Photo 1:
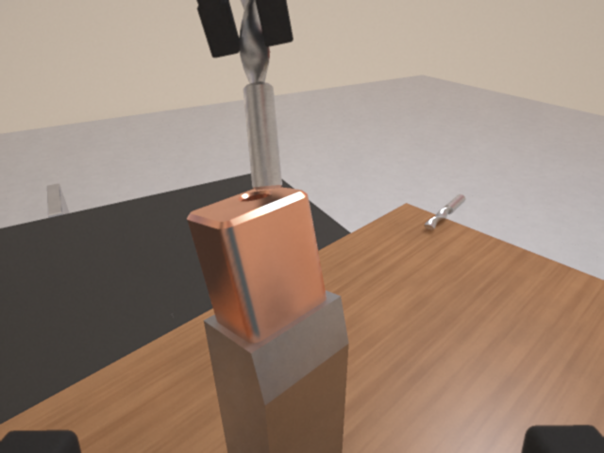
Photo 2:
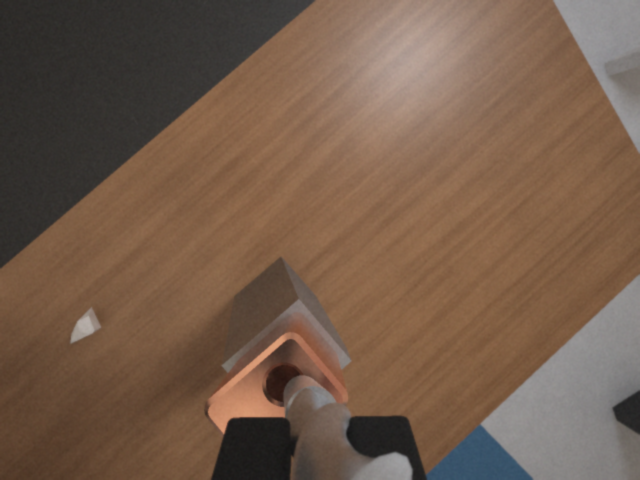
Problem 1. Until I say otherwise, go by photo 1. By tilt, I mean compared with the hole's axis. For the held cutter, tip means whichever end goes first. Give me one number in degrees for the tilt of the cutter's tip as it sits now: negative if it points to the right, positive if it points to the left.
+7°

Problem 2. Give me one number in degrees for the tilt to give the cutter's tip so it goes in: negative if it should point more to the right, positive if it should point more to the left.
-7°

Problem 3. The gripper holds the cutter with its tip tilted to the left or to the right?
The tip is tilted to the left.

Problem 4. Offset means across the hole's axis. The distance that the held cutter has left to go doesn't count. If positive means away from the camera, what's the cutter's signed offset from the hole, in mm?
-3.2 mm

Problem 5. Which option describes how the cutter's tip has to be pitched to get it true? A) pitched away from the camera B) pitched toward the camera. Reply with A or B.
A

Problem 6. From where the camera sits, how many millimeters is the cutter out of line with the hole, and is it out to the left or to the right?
5.5 mm, to the right

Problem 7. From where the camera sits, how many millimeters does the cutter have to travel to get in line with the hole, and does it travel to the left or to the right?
5.5 mm, to the left
